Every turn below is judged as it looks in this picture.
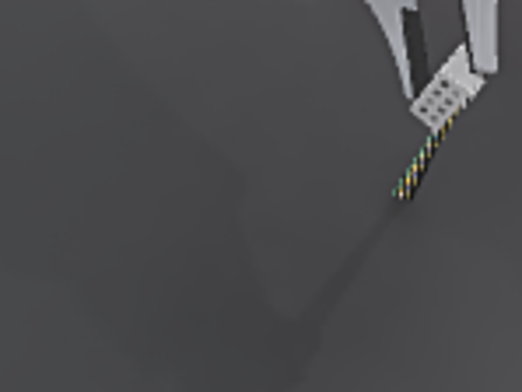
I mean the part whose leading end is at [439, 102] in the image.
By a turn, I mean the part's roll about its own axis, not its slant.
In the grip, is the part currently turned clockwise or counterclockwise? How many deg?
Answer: Counterclockwise, 21.4°

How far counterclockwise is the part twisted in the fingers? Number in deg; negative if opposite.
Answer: 21.4
